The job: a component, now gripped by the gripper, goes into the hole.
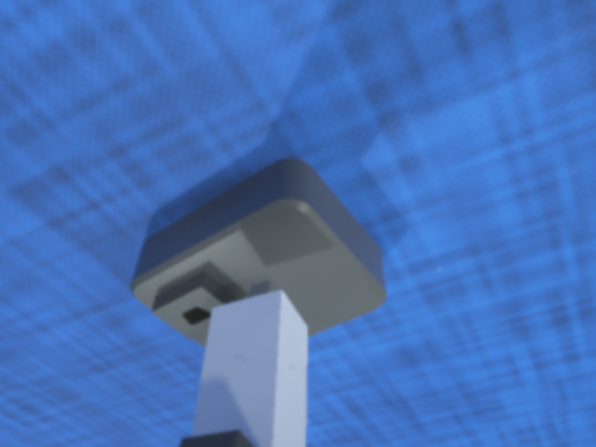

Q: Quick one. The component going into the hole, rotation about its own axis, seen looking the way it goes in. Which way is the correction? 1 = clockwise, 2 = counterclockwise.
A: 2
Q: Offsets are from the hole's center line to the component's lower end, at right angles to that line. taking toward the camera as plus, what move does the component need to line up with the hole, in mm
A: -13.0 mm
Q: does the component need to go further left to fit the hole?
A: yes
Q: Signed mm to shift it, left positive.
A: 13.1 mm
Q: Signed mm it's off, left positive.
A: -13.1 mm
